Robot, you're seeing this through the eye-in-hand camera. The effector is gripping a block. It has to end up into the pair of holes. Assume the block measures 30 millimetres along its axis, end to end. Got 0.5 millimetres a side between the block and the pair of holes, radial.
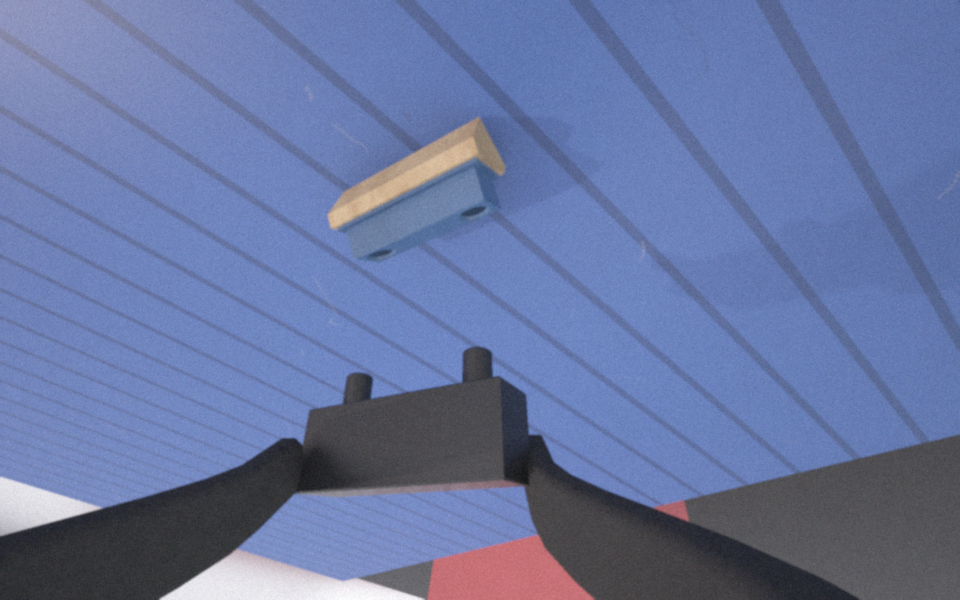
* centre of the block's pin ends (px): [414, 364]
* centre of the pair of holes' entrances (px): [425, 235]
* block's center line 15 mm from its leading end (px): [410, 423]
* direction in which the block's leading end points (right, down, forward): [-0.01, -0.87, 0.49]
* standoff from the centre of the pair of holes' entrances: 39.6 mm
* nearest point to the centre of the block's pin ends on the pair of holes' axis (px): [457, 354]
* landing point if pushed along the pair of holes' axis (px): [379, 224]

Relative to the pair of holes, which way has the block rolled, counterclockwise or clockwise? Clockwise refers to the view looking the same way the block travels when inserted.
clockwise

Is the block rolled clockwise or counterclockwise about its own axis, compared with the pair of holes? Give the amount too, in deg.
2° clockwise

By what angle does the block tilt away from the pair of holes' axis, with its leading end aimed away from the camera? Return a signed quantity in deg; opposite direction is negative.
+21

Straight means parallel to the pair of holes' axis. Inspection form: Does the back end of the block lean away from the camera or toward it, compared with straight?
The back end leans 21° toward the camera.

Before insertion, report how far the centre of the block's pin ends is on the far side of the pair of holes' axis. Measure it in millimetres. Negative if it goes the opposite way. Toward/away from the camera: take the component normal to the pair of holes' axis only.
-18.8

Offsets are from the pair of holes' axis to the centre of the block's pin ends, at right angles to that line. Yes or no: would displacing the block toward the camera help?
No

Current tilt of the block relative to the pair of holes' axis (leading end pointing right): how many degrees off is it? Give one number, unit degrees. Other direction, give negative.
+16

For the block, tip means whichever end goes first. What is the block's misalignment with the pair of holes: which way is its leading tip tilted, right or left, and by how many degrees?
Right, 16 degrees

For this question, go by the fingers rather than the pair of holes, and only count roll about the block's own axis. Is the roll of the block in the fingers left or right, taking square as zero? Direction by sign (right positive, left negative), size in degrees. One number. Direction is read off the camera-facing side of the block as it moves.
-27
